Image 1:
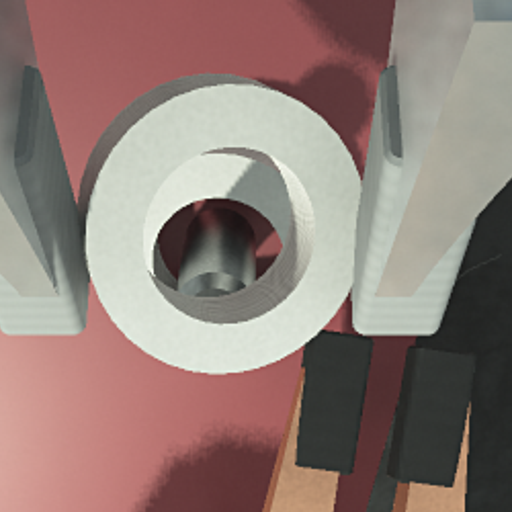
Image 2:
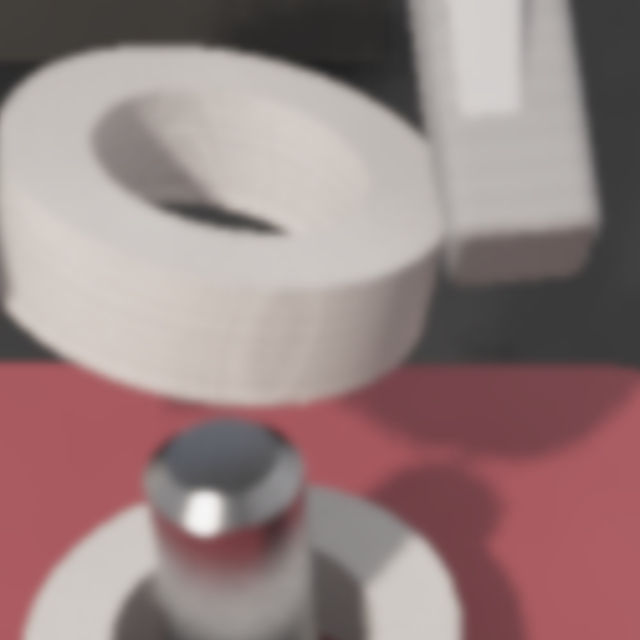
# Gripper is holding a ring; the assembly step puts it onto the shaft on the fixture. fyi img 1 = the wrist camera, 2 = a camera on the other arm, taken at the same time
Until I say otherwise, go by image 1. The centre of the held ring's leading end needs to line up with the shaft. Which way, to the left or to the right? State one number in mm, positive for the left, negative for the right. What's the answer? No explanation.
-1.4
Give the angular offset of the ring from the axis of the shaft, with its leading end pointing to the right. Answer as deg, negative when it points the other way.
-14
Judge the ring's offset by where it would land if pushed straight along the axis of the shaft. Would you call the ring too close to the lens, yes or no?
Yes
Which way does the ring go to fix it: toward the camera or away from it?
Away from the camera, 14.4 mm.
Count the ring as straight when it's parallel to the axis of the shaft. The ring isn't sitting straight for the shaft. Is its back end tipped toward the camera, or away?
Toward
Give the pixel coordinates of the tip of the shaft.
[214, 316]
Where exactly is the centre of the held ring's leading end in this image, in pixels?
[211, 217]
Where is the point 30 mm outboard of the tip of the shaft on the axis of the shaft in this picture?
[205, 441]
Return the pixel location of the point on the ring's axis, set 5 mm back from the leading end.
[221, 228]
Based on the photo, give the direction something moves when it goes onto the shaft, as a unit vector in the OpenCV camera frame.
[0.00, -0.58, 0.81]
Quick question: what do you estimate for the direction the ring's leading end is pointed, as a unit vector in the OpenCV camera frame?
[-0.25, -0.49, 0.83]
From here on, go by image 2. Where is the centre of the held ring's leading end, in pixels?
[207, 273]
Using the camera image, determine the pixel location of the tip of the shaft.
[222, 456]
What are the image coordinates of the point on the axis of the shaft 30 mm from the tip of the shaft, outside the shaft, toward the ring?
[179, 85]
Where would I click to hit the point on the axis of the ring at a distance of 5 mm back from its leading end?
[219, 214]
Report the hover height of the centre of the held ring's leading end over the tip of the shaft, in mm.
4.2
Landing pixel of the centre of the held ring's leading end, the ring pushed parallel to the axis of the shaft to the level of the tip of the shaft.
[213, 318]
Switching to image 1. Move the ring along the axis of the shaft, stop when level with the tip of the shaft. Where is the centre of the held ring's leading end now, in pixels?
[213, 205]
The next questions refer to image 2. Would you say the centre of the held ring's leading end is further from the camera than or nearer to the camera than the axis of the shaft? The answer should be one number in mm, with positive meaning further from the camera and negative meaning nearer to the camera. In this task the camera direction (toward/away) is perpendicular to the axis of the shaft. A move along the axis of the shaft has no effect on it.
+14.5
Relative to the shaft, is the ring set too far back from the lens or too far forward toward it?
Too far back from the lens, 14.5 mm.
